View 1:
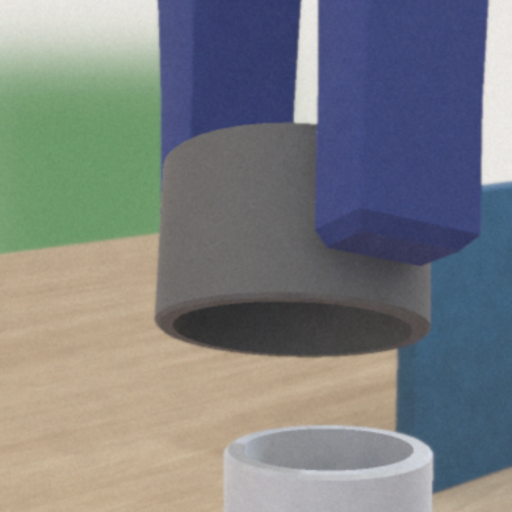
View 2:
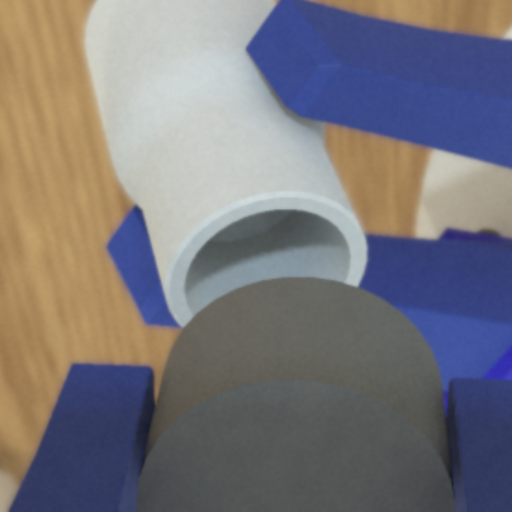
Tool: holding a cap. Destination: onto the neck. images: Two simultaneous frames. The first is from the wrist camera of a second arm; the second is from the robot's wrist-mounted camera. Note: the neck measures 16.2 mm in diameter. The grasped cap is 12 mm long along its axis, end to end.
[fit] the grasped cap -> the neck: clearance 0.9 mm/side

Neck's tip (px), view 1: (328,448)
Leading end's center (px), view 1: (292,330)
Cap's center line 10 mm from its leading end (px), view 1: (296,204)
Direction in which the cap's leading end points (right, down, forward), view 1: [-0.02, 0.97, -0.24]
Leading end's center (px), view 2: (301,395)
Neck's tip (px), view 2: (268,275)
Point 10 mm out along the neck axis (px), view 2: (302,370)
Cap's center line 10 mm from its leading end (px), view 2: (296,487)
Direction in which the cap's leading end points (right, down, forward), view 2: [0.03, -0.39, 0.92]
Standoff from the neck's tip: 9 mm
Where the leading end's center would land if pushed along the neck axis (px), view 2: (270,306)
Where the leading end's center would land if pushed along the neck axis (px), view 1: (292,454)
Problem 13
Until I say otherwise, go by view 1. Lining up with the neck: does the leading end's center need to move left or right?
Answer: Right
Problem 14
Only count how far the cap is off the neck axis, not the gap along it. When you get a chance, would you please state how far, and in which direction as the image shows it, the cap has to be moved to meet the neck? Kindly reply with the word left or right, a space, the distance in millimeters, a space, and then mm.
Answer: right 3 mm
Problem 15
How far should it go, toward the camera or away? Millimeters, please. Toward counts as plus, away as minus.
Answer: -2 mm
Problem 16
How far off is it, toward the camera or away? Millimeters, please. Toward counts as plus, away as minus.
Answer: +2 mm
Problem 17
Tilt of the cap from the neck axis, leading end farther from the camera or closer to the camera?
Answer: Closer
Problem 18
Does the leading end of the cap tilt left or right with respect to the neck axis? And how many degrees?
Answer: 1 deg left
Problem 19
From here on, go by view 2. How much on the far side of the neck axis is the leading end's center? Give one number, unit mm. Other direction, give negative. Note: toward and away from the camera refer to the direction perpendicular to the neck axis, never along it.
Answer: 3
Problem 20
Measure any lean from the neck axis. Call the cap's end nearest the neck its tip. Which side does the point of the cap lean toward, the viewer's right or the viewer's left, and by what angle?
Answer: The viewer's right, 13°
